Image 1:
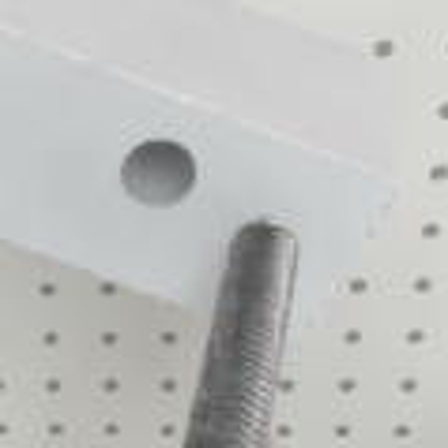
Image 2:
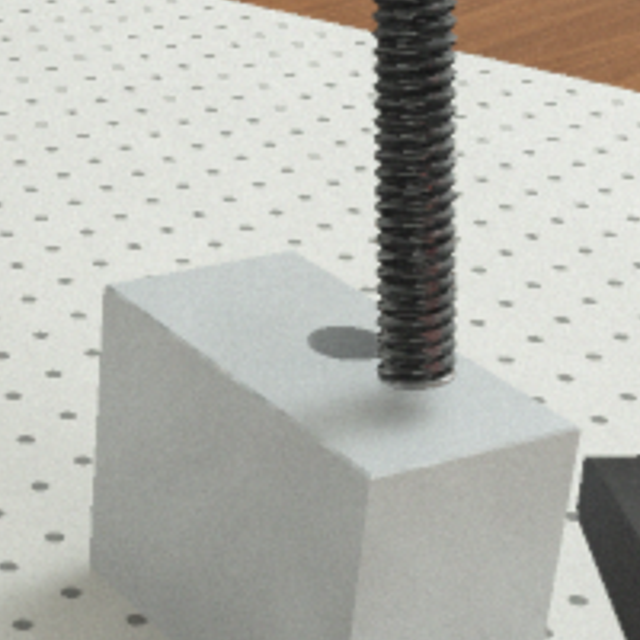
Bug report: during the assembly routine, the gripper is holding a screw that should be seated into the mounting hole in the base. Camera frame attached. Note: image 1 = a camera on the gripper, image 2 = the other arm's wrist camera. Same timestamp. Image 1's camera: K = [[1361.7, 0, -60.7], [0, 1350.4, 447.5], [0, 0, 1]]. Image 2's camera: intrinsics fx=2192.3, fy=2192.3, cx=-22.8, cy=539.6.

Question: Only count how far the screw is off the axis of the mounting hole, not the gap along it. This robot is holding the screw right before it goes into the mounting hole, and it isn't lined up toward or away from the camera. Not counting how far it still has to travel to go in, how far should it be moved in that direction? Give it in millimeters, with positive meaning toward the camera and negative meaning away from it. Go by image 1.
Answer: +9.0 mm
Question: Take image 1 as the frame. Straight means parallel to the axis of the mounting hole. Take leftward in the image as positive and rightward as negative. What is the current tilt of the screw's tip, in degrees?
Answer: -8°
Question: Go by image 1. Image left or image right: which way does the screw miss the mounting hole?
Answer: Image right
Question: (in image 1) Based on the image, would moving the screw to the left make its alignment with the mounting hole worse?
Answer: No
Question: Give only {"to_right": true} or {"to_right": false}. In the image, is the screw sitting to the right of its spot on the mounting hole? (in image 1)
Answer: {"to_right": true}
